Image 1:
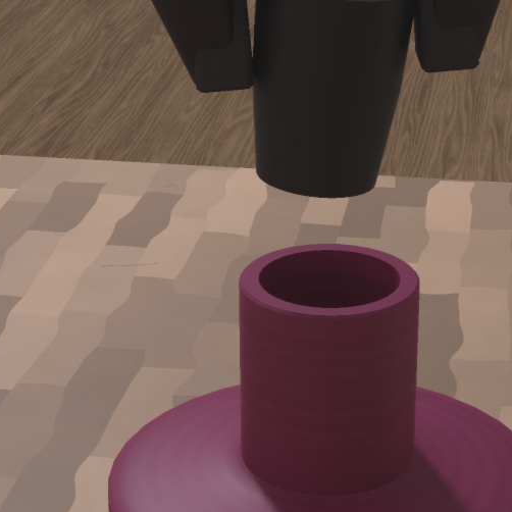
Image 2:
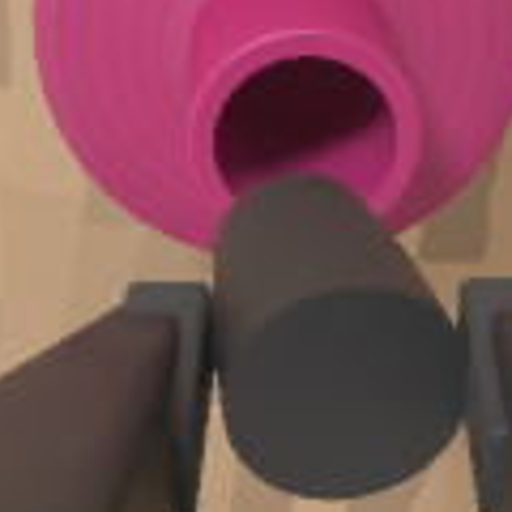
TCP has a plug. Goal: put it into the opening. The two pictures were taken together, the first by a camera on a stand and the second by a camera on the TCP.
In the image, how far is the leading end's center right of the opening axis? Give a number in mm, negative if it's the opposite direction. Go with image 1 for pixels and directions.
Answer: -2

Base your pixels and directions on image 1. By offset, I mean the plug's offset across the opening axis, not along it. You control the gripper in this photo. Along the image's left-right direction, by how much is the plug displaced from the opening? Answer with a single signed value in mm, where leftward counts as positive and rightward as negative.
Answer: +2 mm

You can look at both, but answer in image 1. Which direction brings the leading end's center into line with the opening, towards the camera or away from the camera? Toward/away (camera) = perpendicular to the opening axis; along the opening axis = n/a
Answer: Away

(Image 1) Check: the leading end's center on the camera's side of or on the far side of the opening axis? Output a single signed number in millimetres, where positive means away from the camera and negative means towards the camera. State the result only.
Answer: -4

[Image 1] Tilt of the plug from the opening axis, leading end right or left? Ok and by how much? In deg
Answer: 6 degrees left

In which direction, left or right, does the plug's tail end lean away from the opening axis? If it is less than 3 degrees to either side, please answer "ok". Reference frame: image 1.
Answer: Right

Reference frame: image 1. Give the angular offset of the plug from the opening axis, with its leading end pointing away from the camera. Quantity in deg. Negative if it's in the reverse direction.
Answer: -1

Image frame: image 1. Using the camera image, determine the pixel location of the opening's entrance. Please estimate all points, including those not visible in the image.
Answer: (329, 277)

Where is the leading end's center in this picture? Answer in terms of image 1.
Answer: (315, 176)

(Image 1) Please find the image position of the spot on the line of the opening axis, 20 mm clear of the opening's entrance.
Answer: (331, 147)

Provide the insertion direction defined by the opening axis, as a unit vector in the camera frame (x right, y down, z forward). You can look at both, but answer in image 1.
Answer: [-0.01, 0.91, 0.41]

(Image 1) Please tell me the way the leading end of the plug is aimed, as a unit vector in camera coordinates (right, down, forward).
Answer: [-0.11, 0.91, 0.39]

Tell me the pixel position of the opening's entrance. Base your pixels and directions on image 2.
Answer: (305, 144)

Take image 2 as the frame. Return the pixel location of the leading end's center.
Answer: (295, 247)

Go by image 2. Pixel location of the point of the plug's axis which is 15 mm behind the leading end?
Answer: (321, 322)

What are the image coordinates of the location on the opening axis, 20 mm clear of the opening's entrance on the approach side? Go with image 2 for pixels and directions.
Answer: (320, 226)

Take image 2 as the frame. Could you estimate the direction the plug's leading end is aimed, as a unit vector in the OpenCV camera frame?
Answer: [-0.16, -0.49, 0.86]

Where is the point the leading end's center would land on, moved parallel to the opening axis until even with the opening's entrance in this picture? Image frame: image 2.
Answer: (285, 175)

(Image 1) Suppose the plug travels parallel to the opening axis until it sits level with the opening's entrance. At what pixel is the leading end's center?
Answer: (315, 288)
